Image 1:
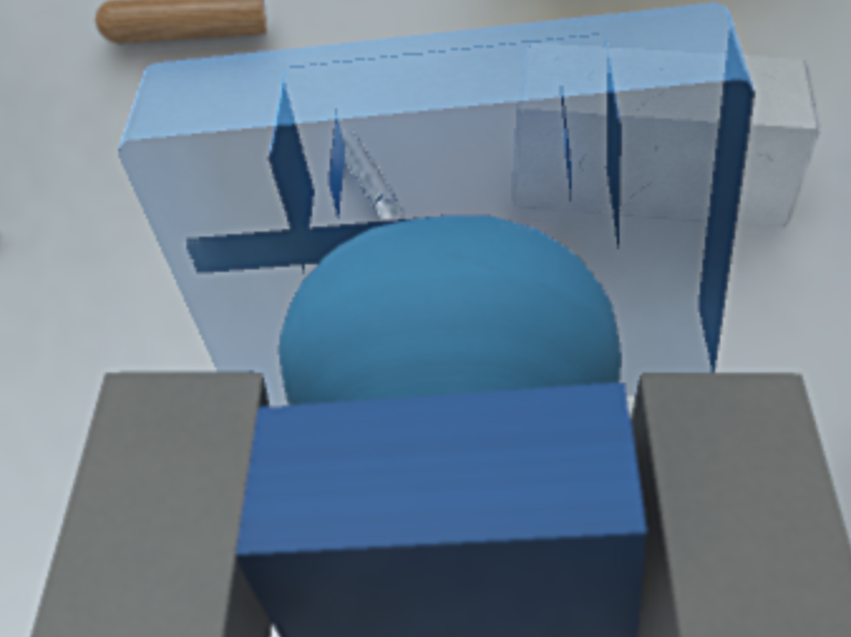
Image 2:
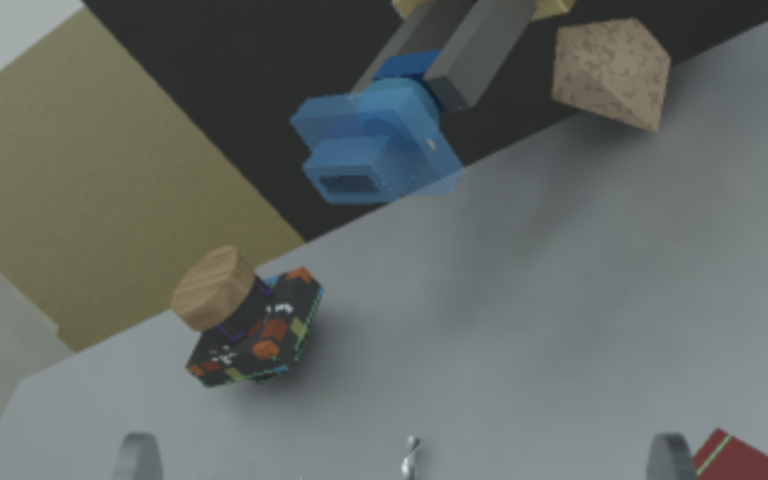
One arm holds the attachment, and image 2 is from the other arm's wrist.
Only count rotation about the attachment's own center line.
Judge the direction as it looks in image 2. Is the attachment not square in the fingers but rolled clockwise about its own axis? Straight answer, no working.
Yes

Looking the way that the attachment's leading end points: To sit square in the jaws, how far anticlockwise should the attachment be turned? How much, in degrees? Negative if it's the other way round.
-6

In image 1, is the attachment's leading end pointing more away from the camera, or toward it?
Away

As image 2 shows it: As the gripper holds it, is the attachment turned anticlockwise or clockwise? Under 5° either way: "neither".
Clockwise
